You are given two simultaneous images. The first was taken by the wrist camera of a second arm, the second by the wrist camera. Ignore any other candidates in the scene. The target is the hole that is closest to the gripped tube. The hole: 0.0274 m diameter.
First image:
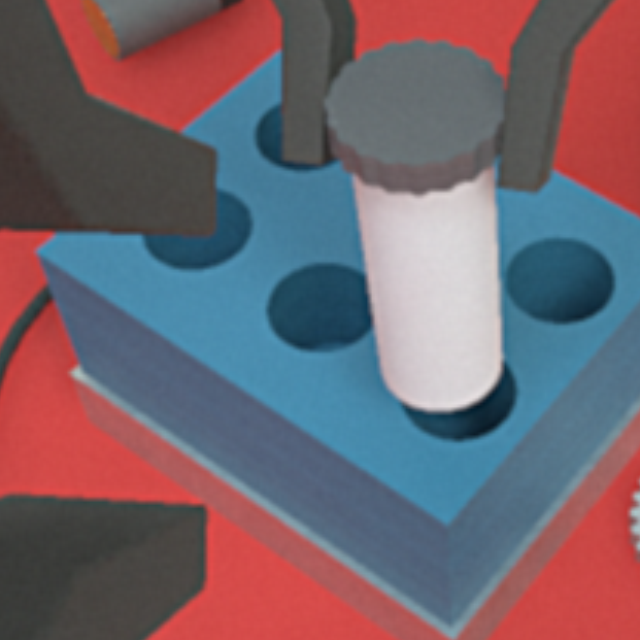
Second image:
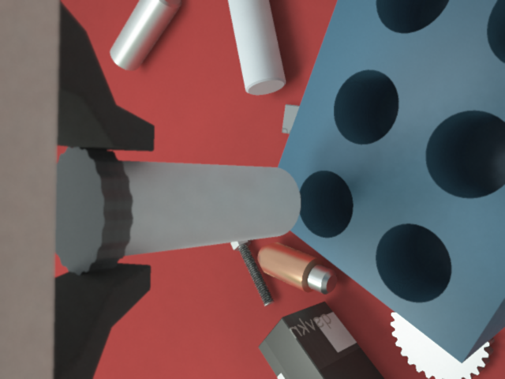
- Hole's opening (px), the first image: (458, 391)
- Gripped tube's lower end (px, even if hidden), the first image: (441, 363)
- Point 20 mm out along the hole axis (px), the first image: (457, 341)
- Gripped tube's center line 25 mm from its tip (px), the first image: (434, 290)
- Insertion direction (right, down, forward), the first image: [-0.03, 0.60, 0.80]
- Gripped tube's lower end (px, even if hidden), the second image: (274, 201)
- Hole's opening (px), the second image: (324, 204)
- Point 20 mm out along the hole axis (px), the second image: (291, 207)
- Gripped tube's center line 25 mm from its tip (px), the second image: (226, 203)
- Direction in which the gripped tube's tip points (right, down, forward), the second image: [0.69, -0.01, 0.72]
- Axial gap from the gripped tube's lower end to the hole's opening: 21.3 mm
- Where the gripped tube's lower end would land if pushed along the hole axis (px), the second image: (309, 198)
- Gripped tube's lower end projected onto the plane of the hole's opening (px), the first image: (443, 416)
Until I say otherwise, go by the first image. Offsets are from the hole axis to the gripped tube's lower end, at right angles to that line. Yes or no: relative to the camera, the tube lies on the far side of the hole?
No
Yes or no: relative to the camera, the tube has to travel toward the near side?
No
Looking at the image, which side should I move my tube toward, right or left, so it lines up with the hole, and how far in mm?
Right, 3.6 mm
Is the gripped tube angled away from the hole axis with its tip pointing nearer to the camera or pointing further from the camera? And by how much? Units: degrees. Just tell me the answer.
Nearer, 2 deg
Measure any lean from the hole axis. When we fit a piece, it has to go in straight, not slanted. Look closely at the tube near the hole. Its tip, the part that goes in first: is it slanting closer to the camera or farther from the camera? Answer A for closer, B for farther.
A
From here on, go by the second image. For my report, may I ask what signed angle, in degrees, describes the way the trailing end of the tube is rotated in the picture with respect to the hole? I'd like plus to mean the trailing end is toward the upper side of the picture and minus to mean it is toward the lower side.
+2°
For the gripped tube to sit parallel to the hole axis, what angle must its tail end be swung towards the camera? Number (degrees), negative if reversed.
-2
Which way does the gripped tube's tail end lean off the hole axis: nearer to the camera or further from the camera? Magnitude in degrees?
Nearer, 2 deg
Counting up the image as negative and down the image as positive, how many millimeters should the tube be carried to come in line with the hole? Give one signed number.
+3.0 mm
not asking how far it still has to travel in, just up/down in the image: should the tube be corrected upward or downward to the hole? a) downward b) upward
a
